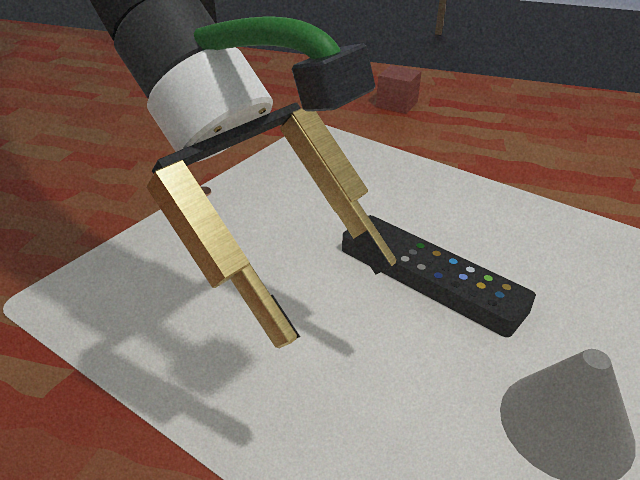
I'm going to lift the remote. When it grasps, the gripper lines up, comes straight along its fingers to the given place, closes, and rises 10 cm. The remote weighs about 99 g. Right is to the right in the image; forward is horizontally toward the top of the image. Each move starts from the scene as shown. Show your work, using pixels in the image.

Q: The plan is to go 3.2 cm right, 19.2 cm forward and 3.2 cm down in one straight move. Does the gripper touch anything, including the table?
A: Path of the gripper's tip: [341, 302] to [369, 182]
Height above the table: 8.0 cm to 4.7 cm
Nothing is in the way.
Answer: No

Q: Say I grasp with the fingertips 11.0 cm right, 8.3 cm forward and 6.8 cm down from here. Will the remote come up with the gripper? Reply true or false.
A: Open fingertips: [445, 321] and [499, 270]
Their height above the table: 1.2 cm
Way in: clear.
The fingers overlap it by 1.9 cm from their tips.
Width at the pads: 4.3 cm
Once gripped, the pads press on it head-on.
Weight: about 99 g
Center of mass: [431, 270]
The pads can hold that.
Answer: true

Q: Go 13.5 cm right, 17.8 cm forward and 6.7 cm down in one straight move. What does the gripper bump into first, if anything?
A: Path of the gripper's tip: [341, 302] to [478, 224]
Height above the table: 8.0 cm to 1.2 cm
After 19.5 cm, a finger hits the remote at [429, 258].
Answer: The remote

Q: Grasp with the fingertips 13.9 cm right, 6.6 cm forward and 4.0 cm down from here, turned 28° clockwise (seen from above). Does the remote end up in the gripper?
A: Open fingertips: [476, 295] and [570, 272]
Their height above the table: 4.0 cm
Way in: clear.
Between the pads: nothing. They close 2.0 cm to the side of it.
Answer: No

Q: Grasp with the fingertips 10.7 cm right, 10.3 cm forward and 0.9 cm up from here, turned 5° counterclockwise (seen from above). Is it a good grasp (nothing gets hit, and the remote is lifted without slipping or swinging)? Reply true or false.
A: Open fingertips: [457, 225] and [504, 177]
Their height above the table: 8.8 cm
Way in: clear.
Between the pads: nothing. They close 8.4 cm to the side of it.
Answer: false

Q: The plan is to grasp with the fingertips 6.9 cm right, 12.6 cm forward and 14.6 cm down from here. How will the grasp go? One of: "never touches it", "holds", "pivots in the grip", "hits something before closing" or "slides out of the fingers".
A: Open fingertips: [377, 348] and [429, 302]
Their height above the table: -6.6 cm
Way in: a finger hits the table at [303, 247].
Answer: hits something before closing
